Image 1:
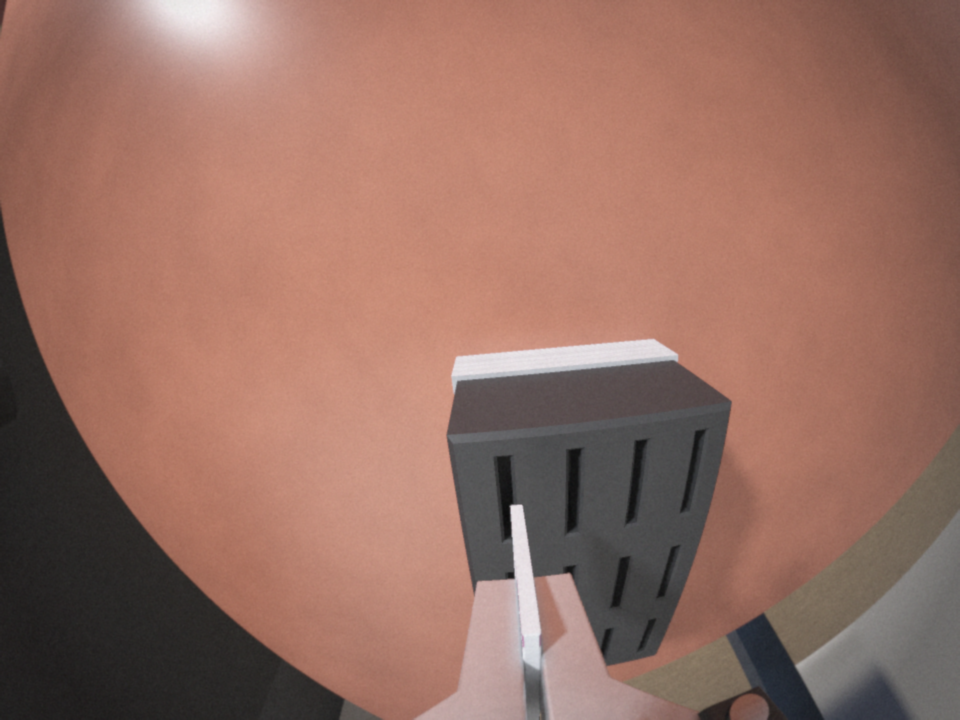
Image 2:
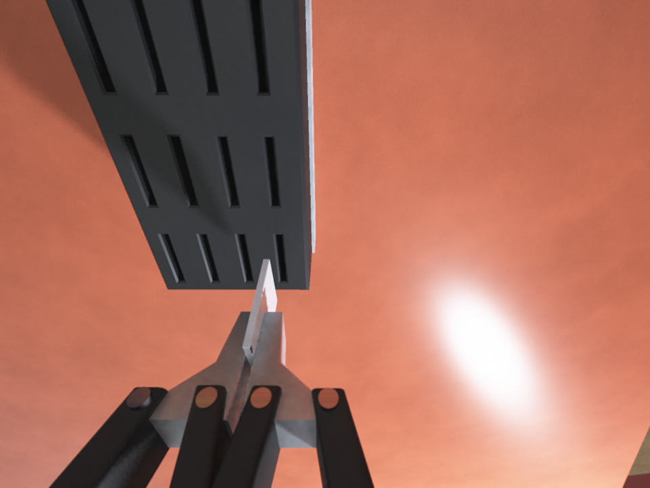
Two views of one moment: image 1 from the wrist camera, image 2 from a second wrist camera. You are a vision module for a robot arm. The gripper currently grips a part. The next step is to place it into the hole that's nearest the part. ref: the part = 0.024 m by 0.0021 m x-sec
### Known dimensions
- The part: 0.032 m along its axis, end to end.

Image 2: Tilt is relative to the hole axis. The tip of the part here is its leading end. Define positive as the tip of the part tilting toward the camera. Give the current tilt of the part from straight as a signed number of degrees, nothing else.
10

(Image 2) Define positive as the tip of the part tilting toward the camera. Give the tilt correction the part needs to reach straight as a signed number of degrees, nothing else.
-10

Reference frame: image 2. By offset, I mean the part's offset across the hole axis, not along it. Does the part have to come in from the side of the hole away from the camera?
No

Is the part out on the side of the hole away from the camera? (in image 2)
No

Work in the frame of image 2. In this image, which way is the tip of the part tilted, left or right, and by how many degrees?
Left, 3 degrees

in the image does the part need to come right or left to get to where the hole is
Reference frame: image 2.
right
